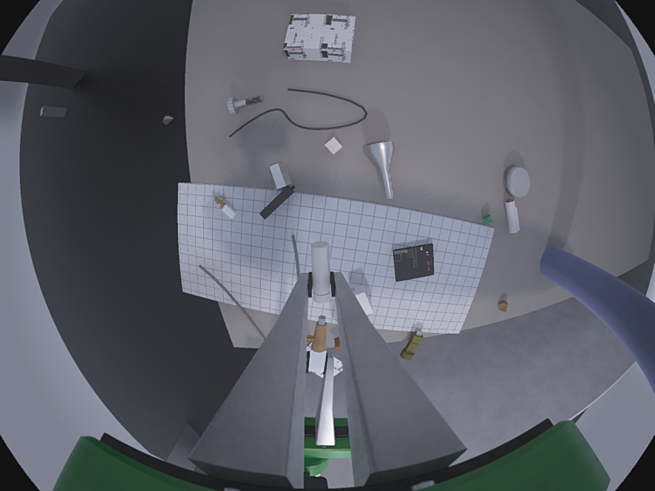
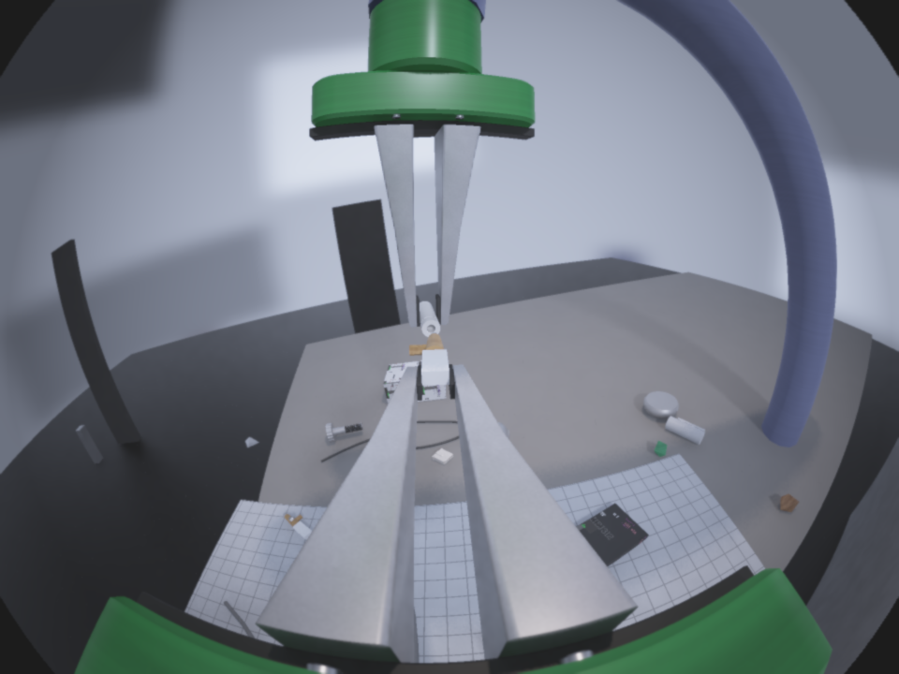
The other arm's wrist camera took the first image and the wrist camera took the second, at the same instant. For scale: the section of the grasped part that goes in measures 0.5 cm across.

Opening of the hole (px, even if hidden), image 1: (321, 298)
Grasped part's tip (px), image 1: (322, 317)
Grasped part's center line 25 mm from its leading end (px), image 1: (318, 344)
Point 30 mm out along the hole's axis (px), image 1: (322, 333)
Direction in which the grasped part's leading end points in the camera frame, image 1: [0.11, -0.96, -0.26]
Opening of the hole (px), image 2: (431, 328)
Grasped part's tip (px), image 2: (434, 336)
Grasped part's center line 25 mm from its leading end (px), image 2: (434, 353)
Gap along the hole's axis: 14 mm
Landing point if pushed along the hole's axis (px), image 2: (431, 326)
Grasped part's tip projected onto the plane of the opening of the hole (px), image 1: (321, 299)

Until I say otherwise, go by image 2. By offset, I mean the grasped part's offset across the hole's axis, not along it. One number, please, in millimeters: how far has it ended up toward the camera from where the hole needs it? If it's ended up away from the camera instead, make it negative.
+1 mm

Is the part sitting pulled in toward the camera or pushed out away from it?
Pulled in toward the camera, 1 mm.

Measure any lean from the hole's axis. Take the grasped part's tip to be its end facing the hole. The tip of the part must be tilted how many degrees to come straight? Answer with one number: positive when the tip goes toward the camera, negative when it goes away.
+6°

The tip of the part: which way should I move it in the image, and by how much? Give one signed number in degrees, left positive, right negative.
6°

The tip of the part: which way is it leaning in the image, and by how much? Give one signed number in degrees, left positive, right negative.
-6°

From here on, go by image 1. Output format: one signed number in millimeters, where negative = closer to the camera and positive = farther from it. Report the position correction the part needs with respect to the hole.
1

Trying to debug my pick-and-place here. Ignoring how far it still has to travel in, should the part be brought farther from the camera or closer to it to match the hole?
Farther
